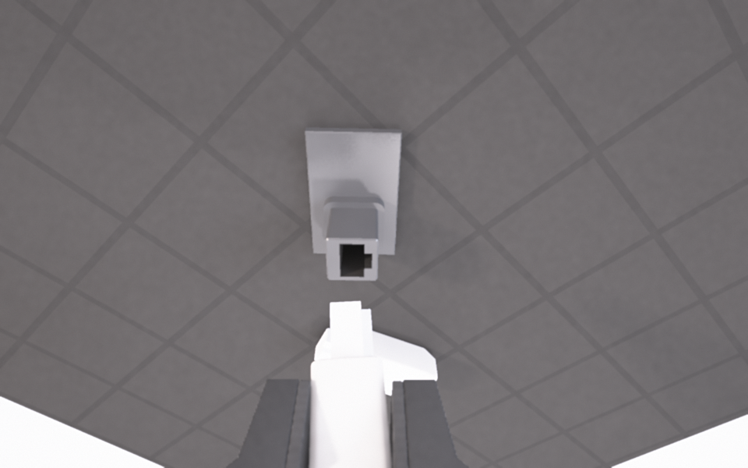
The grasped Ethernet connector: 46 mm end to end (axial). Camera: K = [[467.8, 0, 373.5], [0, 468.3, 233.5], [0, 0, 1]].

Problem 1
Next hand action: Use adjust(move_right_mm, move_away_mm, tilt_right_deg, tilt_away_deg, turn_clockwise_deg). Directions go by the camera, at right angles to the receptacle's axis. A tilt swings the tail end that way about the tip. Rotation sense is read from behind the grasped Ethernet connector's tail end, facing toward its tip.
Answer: adjust(0.6, 6.3, -5, -12, 1)

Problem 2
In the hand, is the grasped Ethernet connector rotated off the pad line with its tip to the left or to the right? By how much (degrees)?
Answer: 4 deg left
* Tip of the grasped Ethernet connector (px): (346, 315)
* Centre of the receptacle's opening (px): (352, 260)
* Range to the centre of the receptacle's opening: 13.4 cm
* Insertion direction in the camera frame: [0.00, -0.58, 0.81]
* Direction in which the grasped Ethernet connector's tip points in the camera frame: [-0.07, -0.74, 0.67]
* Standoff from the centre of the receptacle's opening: 27.9 mm
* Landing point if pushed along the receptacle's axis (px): (351, 243)
